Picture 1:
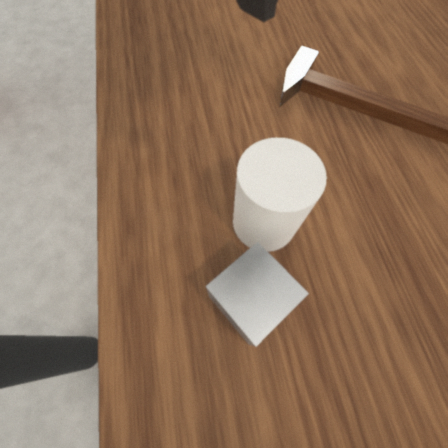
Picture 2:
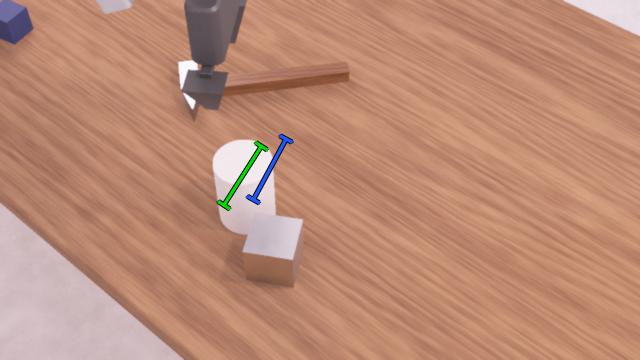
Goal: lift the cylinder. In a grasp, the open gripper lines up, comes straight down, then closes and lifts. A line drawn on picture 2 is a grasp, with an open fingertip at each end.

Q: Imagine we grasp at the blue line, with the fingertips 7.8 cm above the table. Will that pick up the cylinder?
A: No

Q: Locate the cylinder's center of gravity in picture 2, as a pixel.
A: [245, 187]
